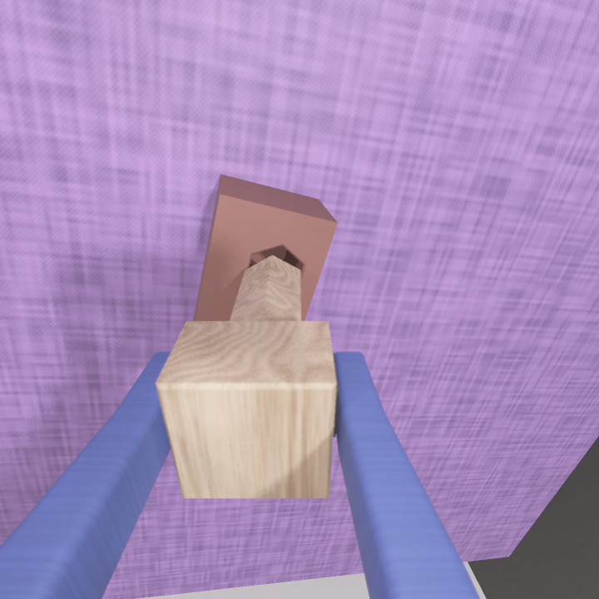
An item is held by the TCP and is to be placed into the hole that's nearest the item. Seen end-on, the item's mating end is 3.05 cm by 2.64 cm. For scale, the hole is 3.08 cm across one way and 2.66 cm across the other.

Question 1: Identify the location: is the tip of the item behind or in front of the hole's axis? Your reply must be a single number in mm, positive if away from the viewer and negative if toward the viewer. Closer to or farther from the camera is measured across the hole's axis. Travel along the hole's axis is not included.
0.7

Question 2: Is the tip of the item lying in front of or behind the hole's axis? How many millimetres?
Behind, 0.7 mm

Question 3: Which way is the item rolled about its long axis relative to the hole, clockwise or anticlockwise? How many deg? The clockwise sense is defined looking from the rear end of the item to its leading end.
Anticlockwise, 16.3 degrees

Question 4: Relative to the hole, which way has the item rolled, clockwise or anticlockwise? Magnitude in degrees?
Anticlockwise, 16.3 degrees

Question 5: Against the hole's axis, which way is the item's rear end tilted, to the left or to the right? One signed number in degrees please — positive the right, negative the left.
-9.5

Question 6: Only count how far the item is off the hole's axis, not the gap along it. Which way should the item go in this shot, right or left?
It should go right.

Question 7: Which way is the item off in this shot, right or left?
It's off to the left.

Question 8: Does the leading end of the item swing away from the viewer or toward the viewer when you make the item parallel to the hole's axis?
Toward

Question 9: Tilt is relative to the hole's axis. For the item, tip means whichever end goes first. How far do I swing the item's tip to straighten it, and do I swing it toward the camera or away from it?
2.9°, toward the camera
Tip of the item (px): [273, 284]
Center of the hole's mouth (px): [274, 274]
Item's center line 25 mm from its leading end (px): [269, 310]
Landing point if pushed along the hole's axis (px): [271, 276]
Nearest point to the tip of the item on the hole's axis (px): [277, 282]
